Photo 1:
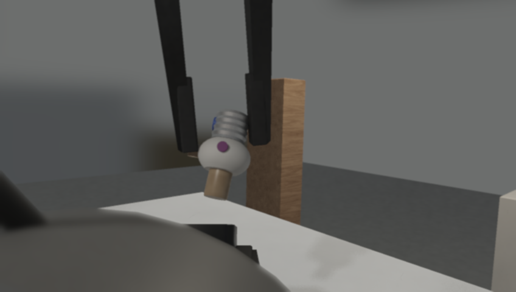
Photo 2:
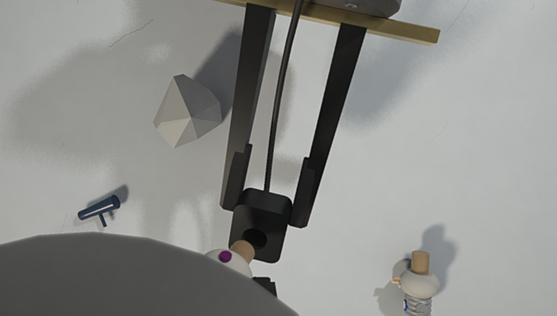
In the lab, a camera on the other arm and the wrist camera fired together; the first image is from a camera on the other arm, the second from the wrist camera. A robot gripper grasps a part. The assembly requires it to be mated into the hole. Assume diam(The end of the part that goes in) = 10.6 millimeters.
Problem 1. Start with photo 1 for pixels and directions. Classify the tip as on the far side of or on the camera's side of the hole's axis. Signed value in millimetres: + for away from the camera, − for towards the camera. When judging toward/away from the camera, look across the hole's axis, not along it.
-2.8

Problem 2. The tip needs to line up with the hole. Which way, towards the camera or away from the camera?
Away

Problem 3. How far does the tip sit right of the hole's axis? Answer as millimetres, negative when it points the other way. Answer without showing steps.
+2.1

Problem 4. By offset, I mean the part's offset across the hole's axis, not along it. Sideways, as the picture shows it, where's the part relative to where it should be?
Too far right
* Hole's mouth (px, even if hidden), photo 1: (209, 226)
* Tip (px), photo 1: (215, 198)
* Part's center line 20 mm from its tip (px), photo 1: (224, 154)
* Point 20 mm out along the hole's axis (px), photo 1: (211, 181)
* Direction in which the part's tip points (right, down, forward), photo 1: [-0.19, 0.94, -0.27]
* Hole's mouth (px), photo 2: (254, 239)
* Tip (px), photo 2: (243, 250)
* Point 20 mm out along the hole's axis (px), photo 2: (244, 268)
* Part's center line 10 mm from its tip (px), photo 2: (233, 264)
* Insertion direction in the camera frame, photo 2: [0.16, -0.41, 0.90]
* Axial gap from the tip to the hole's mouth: 12.0 mm
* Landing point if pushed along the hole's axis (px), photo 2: (250, 233)
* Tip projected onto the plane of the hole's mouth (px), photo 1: (214, 225)

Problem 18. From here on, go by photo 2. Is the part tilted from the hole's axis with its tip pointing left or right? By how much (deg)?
10.6° right

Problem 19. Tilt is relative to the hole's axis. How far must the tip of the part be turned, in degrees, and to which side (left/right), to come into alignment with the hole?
10.6 degrees, left
